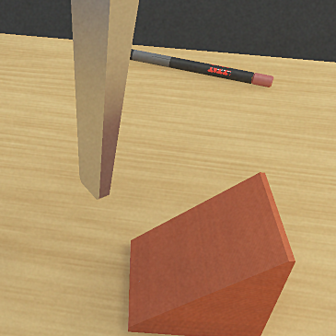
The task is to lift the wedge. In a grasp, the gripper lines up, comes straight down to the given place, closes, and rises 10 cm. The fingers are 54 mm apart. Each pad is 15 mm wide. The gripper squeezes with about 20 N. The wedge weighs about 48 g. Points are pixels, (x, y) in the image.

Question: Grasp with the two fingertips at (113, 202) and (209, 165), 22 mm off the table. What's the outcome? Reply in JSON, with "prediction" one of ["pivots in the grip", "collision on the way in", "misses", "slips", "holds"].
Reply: {"prediction": "misses"}
